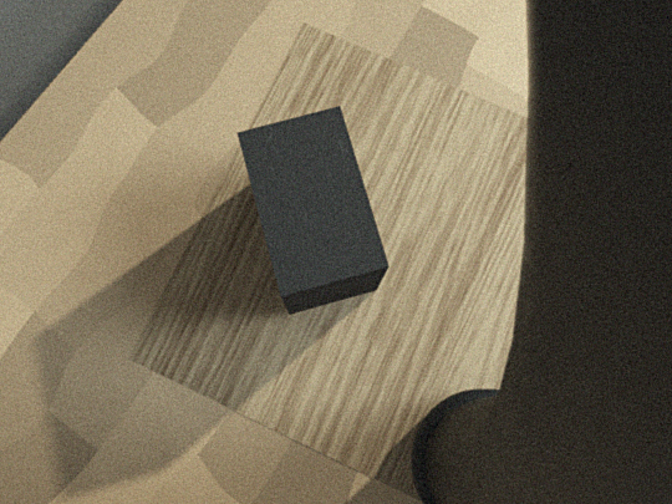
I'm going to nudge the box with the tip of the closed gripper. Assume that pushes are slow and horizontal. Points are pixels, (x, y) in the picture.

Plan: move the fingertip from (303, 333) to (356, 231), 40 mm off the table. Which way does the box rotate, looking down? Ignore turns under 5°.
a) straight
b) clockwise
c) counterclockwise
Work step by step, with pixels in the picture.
In the picture, it goes mostly up.
The center of mass is at (312, 218).
The push's line passes right of the center of mass.
Pushing up, right of the center of mass, turns it counterclockwise.
Answer: c
